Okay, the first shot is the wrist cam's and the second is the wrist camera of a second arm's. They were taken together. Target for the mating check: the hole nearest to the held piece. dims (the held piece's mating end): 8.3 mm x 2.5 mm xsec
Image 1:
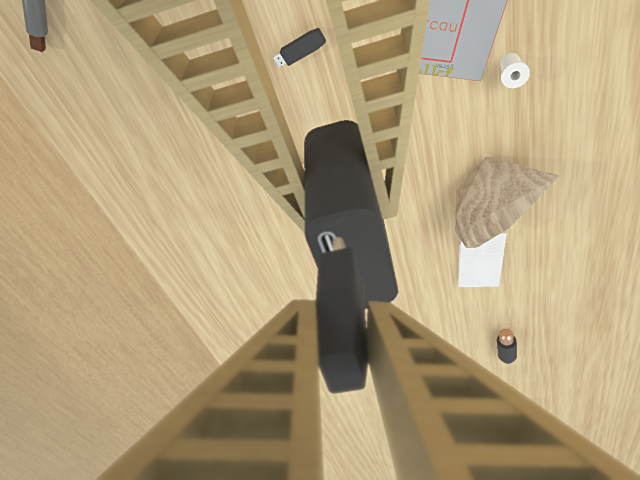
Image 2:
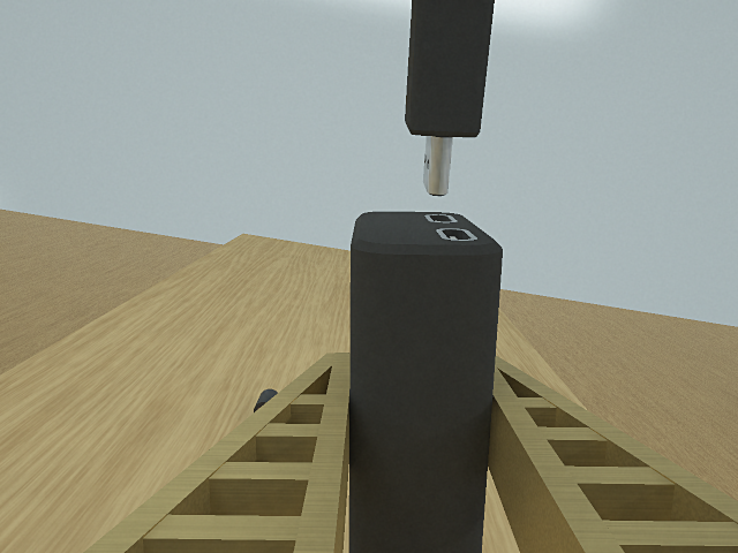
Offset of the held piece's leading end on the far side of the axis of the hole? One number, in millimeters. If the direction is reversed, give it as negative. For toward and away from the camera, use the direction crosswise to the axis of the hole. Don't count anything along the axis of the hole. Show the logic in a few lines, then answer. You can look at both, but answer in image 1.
Image 1: tip at (341, 251), hole at (330, 247)
Image 2: tip at (434, 188), hole at (455, 234)
Let g be the gap along the axis, d the offset away from image 1's camera, and s the offset to the right in image 1
s ≈ 2.7 mm
In image 1 it looks 1.2 mm out along the axis: 0.66 g + 0.75 d - 0.01 s = 1.2
In image 2 it looks 5.5 mm out along the axis: 0.99 g + 0.15 d + 0.01 s = 5.5
Solving: g = 6.1 mm, d = -3.7 mm
Answer: -3.7
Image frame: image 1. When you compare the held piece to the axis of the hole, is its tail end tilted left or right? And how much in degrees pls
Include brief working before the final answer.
Tip at (341, 251)
30 mm back along its center line: (341, 344)
If it were straight, that would be at (351, 357)
The difference has a component of 8.7 px left
At about 5.39 px/mm, that's 8.7 / 5.39 = 1.6 mm
Its tail end leans asin(1.6 / 30) = 3° that way, so its tip points right
Answer: 3 deg left
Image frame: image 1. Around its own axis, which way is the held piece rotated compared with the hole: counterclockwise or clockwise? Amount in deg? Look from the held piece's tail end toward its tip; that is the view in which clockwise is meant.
0 deg
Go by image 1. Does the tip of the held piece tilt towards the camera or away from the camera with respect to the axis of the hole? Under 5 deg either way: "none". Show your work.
Tip at (341, 251)
30 mm back along its center line: (341, 344)
If it were straight, that would be at (351, 357)
The difference has a component of 13.1 px towards the camera
At about 3.26 px/mm, that's 13.1 / 3.26 = 4.0 mm
Its tail end leans asin(4.0 / 30) = 8° that way, so its tip points away from the camera
Answer: away
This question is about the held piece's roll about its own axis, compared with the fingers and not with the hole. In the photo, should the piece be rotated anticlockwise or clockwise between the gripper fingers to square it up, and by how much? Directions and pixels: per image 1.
It should be rotated 18° clockwise between the fingers.
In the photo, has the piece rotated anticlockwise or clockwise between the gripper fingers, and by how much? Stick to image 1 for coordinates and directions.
It has rotated 18° anticlockwise between the fingers.
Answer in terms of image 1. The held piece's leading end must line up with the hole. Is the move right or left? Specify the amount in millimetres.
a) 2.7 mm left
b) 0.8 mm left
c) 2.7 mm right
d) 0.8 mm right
a
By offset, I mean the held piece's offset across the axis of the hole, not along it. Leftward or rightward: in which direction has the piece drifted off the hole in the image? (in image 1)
Rightward
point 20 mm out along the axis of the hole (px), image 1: (333, 307)
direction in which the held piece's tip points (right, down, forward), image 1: [0.04, -0.55, 0.84]
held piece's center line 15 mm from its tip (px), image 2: (445, 58)
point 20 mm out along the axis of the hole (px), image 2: (463, 74)
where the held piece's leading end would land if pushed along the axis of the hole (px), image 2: (432, 238)
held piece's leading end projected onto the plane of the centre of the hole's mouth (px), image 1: (339, 234)
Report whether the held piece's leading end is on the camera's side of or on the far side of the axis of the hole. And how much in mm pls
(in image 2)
3.6 mm to the camera's side
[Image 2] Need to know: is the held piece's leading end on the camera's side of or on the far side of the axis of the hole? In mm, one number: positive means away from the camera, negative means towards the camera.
-3.6
